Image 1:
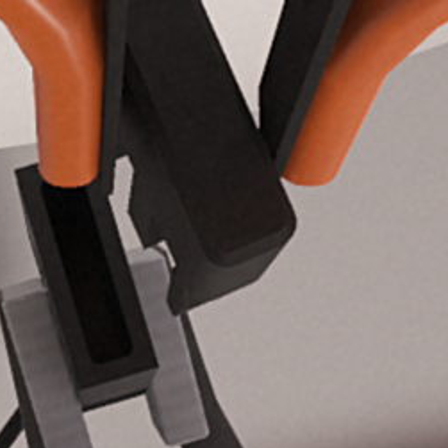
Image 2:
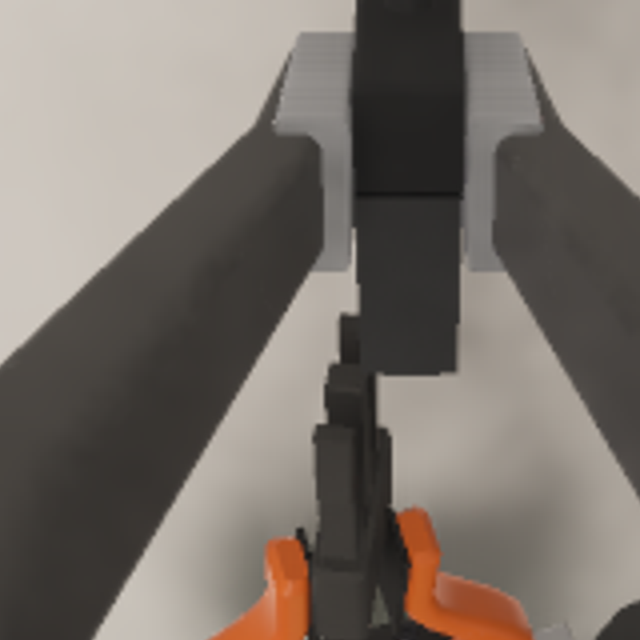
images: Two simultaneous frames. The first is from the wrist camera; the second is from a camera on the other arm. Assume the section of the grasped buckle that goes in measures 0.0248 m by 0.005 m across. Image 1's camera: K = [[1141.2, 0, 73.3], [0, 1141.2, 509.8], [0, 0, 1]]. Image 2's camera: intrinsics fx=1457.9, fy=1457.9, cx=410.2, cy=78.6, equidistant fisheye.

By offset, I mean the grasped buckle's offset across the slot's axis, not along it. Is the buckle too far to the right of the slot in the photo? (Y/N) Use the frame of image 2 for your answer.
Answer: N

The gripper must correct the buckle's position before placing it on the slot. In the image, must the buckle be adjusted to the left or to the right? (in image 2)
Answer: To the right
